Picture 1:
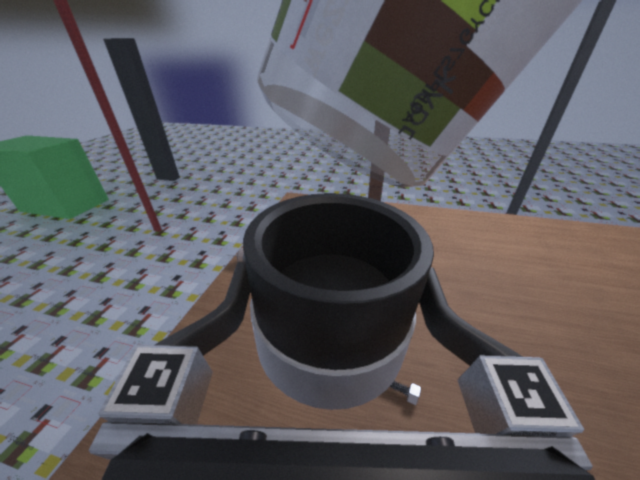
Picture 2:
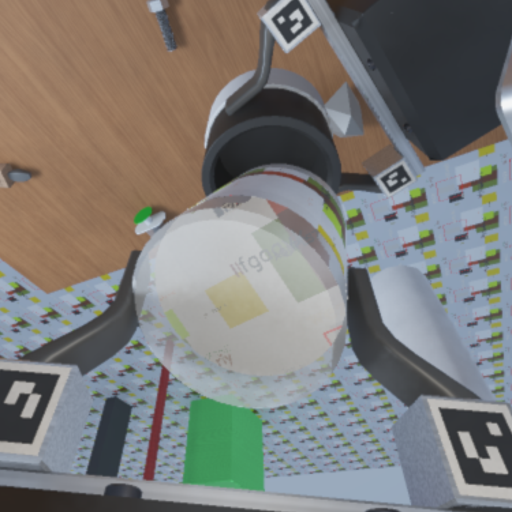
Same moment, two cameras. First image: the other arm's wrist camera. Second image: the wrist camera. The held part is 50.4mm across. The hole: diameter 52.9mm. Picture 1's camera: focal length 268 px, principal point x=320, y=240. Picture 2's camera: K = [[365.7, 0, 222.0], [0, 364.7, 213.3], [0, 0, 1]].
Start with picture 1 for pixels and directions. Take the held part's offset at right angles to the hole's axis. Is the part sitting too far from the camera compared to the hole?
No
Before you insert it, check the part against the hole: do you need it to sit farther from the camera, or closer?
Farther
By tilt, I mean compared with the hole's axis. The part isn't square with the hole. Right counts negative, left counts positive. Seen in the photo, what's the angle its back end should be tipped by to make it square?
27°
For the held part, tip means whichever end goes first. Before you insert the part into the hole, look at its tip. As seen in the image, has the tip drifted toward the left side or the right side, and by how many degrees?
The left side, 27 degrees
